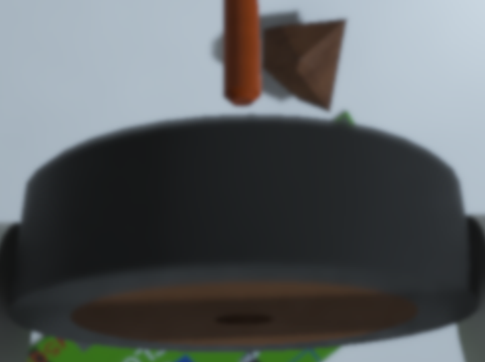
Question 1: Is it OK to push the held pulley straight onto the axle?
Yes. It's lined up and straight, so slide it straight on.
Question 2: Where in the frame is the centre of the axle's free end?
(242, 102)
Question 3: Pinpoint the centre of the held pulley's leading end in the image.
(243, 197)
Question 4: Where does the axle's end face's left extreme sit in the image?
(230, 102)
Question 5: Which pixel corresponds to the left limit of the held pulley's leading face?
(32, 200)
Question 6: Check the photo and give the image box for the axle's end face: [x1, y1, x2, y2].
[230, 97, 253, 107]
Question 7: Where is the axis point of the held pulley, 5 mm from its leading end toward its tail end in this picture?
(244, 256)
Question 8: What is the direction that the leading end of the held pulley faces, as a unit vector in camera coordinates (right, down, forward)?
[-0.02, -0.86, 0.51]
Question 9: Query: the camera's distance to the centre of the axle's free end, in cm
6.9 cm
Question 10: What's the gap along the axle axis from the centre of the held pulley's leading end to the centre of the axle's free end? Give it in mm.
9 mm
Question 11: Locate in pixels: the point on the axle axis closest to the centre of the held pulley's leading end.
(243, 197)
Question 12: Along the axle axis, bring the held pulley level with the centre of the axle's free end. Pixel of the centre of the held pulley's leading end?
(242, 102)
